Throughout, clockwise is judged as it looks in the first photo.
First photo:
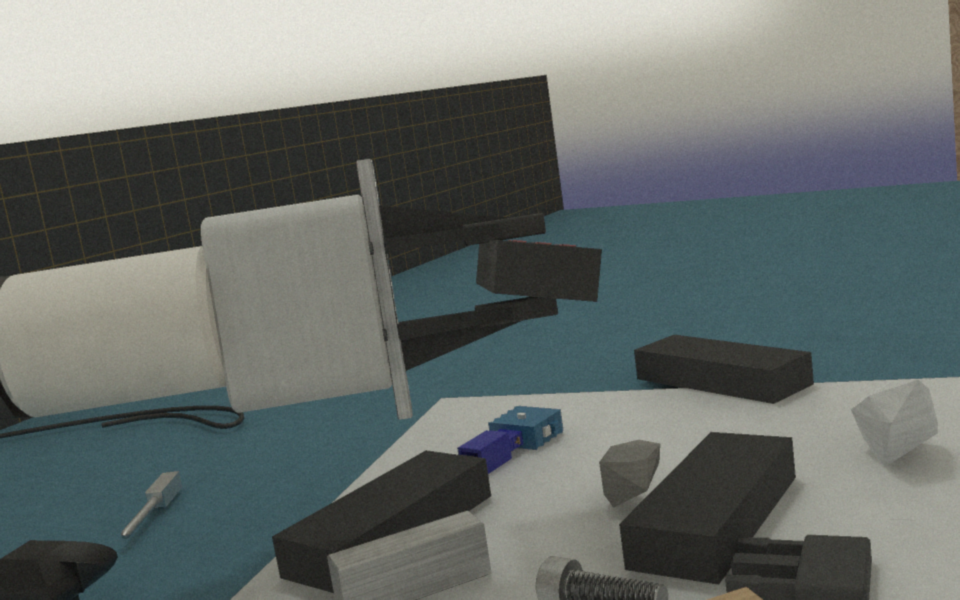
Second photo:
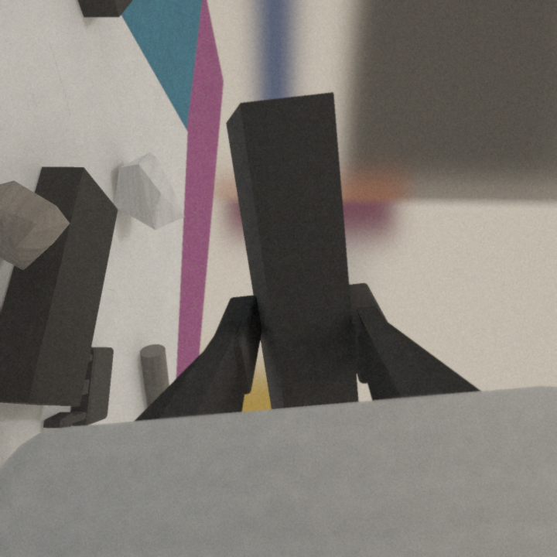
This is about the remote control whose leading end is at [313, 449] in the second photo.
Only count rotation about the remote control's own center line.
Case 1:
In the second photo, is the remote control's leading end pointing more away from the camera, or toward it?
away

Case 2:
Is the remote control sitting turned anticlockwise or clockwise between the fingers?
clockwise

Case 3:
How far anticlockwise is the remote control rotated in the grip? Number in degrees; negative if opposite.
-14
